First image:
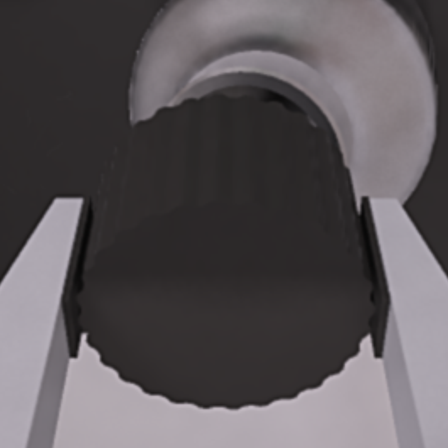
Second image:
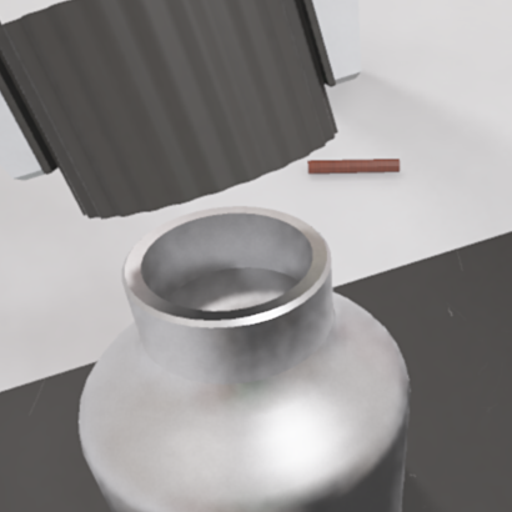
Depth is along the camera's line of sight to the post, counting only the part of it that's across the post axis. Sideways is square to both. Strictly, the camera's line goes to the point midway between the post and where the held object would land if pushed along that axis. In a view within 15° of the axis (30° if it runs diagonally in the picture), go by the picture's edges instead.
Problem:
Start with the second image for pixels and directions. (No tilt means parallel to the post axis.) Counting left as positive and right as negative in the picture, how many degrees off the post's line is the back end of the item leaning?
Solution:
12°
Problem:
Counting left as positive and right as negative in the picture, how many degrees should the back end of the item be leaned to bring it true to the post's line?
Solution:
-12°
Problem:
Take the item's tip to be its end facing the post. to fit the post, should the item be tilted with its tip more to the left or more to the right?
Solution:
left
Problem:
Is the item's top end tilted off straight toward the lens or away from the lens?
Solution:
Away from the lens, 18 degrees.
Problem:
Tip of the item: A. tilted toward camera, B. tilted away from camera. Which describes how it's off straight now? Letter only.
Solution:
A
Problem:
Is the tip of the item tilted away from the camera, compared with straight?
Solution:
No
